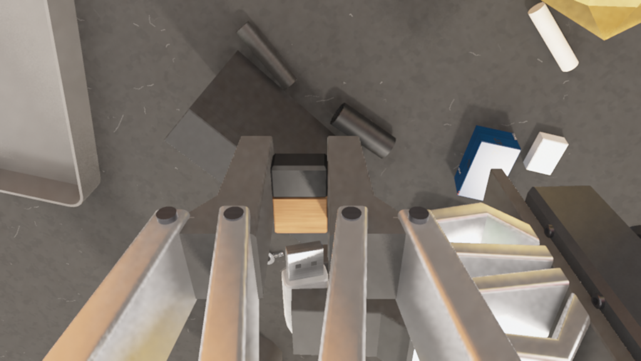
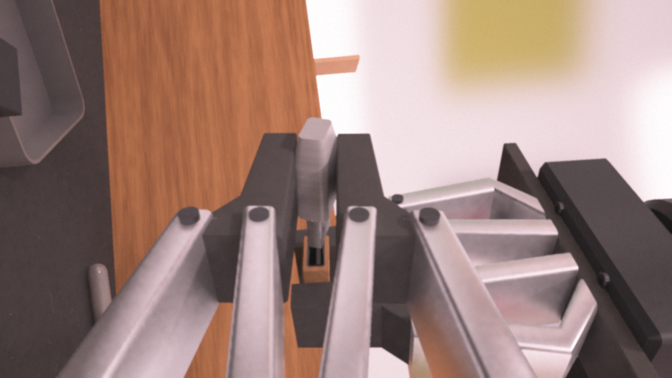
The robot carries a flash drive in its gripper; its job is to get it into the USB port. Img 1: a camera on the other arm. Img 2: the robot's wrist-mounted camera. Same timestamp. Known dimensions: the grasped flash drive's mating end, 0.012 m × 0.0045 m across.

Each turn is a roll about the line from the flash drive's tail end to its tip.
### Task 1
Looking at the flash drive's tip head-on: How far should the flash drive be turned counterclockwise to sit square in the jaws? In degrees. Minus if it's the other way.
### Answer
-12
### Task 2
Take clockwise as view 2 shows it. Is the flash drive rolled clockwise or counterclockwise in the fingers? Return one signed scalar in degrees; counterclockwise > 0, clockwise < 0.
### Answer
-12
